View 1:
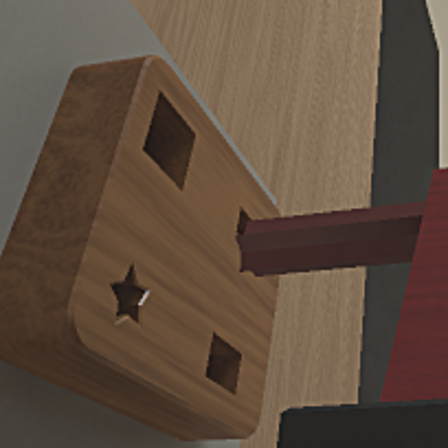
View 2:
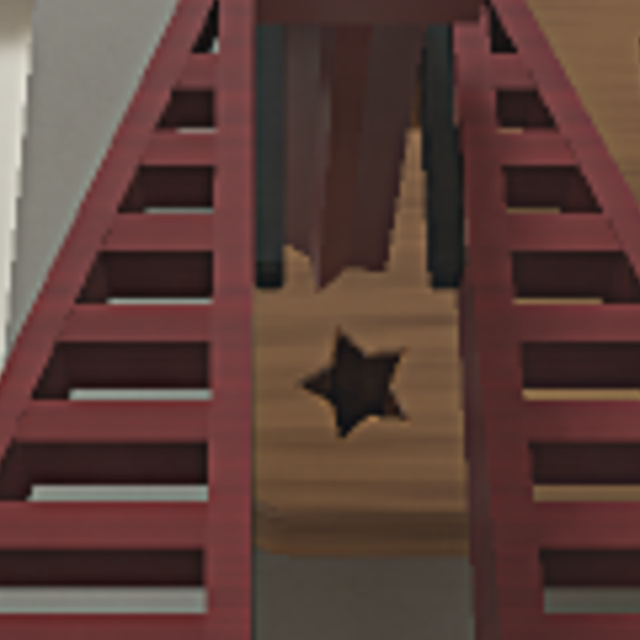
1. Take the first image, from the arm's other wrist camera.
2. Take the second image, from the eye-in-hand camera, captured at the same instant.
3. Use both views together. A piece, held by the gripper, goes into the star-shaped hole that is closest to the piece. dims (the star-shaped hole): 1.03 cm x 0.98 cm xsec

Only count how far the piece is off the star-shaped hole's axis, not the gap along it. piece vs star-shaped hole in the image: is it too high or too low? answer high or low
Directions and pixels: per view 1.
high
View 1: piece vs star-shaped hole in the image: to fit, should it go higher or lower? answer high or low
low
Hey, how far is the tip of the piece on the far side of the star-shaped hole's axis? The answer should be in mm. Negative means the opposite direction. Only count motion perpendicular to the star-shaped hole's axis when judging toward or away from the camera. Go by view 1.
0
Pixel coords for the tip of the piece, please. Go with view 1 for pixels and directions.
[248, 250]
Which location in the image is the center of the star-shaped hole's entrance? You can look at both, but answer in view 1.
[130, 297]
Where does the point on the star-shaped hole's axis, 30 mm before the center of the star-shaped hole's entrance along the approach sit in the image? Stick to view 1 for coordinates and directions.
[294, 284]
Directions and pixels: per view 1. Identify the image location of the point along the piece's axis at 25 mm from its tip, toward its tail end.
[392, 235]
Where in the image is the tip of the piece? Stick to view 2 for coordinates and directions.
[335, 238]
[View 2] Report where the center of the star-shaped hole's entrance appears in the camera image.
[357, 385]
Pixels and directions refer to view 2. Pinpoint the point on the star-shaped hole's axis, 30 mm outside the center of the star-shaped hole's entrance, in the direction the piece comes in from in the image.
[376, 269]
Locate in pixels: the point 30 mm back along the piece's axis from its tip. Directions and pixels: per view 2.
[350, 67]
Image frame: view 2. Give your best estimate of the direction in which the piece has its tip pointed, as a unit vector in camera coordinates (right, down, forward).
[0.00, 0.52, 0.85]
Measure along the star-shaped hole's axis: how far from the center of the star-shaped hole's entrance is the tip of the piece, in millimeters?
22 mm
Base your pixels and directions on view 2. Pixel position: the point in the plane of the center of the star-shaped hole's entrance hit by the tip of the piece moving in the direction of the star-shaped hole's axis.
[327, 326]
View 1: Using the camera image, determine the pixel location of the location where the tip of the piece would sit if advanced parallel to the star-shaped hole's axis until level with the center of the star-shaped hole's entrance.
[129, 260]
